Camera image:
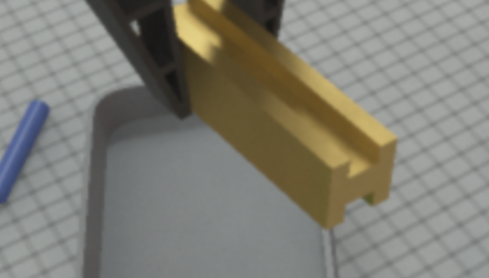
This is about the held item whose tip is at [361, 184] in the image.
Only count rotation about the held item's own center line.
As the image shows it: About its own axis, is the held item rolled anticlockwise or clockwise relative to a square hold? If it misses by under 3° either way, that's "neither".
Clockwise
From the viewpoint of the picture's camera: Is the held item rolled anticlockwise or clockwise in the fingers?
Clockwise
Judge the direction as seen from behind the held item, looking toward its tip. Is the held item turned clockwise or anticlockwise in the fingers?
Anticlockwise
